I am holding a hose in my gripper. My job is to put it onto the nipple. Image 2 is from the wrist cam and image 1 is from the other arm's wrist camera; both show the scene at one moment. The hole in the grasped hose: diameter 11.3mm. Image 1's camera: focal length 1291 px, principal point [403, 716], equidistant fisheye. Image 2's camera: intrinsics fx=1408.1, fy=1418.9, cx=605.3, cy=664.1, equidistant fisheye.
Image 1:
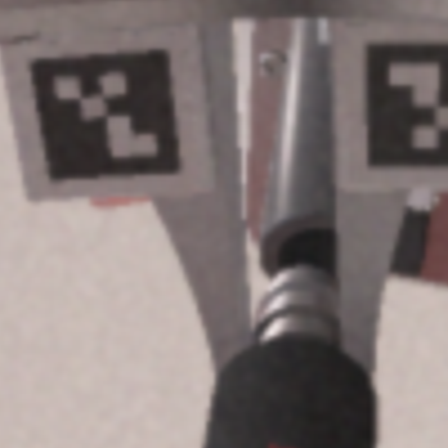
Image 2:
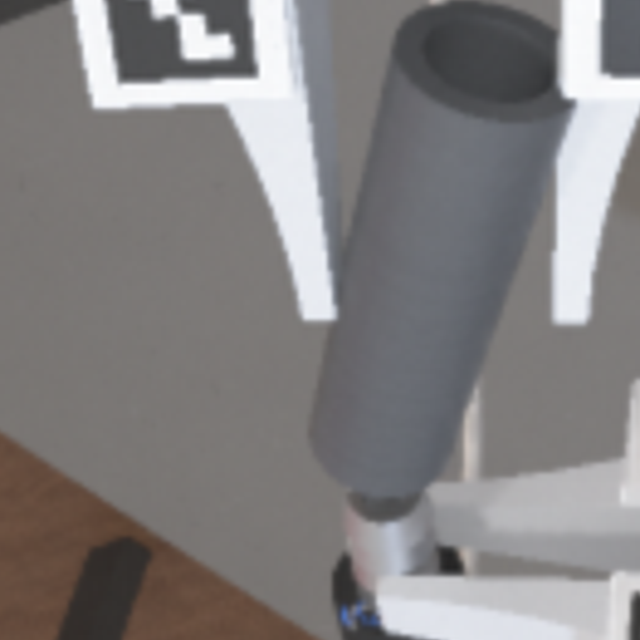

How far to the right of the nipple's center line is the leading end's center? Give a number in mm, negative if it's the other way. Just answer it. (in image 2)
0.5
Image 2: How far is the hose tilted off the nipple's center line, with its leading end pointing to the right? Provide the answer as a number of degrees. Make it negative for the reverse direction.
-14
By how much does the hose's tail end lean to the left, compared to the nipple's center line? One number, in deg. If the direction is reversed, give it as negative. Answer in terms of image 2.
-14
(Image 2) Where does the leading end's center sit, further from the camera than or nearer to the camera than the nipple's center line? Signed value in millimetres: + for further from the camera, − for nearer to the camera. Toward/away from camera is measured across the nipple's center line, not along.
1.6
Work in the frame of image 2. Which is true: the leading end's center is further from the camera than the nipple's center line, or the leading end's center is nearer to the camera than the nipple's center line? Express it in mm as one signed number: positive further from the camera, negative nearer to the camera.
1.6
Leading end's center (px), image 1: [324, 260]
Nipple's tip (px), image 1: [305, 297]
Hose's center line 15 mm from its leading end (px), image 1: [332, 175]
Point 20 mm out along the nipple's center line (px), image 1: [315, 209]
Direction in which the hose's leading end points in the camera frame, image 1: [-0.04, 0.92, -0.38]
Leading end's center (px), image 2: [380, 438]
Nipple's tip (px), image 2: [384, 492]
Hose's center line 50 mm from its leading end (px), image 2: [481, 87]
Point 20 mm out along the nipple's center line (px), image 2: [367, 380]
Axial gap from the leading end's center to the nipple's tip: 7.9 mm
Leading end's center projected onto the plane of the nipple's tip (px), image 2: [387, 480]
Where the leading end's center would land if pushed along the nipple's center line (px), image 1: [320, 297]
